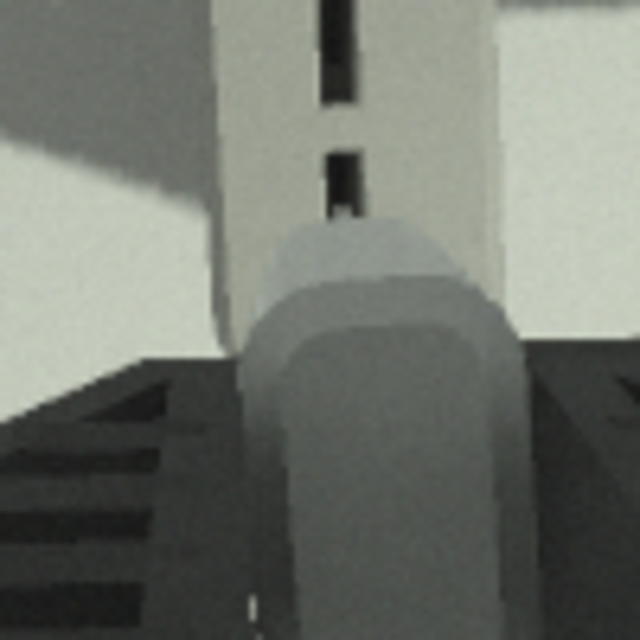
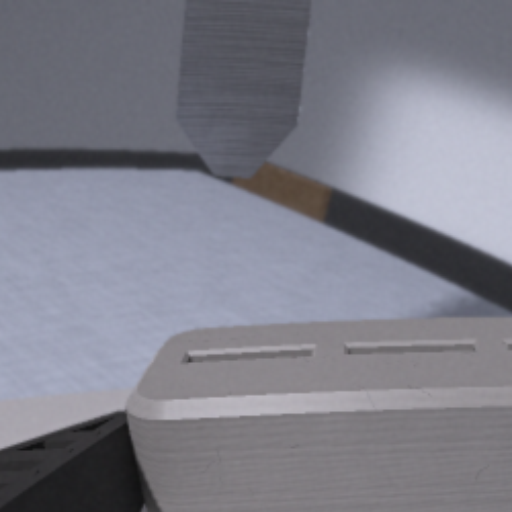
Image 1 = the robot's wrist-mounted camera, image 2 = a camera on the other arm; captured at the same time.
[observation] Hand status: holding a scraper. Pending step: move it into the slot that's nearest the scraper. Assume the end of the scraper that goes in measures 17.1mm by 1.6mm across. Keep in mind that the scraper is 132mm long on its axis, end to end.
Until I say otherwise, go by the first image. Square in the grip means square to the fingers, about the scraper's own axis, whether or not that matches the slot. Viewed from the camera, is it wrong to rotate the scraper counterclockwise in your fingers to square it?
Yes

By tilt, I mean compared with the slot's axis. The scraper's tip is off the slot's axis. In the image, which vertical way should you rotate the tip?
Up
